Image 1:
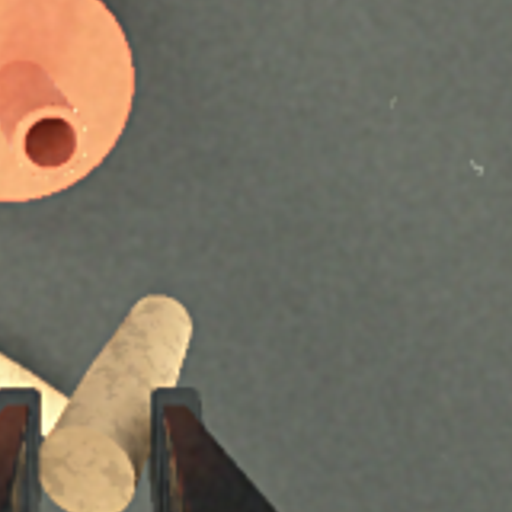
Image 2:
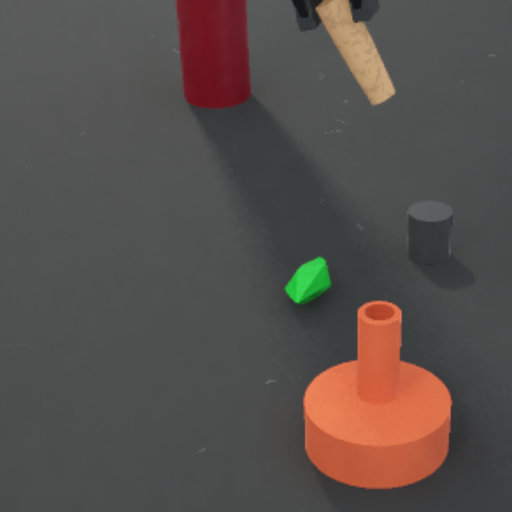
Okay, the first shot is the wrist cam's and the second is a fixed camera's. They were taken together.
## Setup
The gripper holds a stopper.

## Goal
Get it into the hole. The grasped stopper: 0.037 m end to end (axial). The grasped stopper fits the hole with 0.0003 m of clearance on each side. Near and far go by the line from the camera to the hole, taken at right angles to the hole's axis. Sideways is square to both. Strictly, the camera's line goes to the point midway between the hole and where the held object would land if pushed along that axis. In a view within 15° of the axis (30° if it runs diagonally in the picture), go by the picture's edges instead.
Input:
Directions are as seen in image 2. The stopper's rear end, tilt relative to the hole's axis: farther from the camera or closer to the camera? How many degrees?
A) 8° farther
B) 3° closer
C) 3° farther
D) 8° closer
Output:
A
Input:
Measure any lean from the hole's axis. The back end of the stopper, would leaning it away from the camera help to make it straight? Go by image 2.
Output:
No
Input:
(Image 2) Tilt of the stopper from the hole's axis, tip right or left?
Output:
right
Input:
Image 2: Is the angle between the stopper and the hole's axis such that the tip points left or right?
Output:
right
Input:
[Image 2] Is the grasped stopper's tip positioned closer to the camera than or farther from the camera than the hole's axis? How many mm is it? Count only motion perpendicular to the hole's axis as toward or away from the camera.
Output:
farther, 1 mm
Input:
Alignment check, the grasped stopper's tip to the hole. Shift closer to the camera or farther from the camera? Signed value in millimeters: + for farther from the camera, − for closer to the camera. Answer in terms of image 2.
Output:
-1
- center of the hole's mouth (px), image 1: [50, 142]
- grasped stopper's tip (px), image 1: [160, 324]
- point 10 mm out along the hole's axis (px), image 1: [60, 158]
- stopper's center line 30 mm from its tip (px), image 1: [101, 440]
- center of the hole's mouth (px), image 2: [379, 312]
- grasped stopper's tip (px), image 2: [383, 97]
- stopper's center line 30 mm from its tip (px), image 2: [340, 17]
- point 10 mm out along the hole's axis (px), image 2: [380, 289]
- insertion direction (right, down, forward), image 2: [0.02, 0.80, 0.60]
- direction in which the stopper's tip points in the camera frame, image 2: [0.50, 0.77, 0.40]
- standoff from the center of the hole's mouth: 85 mm
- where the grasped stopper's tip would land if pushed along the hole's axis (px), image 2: [378, 310]
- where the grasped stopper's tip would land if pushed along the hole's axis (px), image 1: [48, 138]
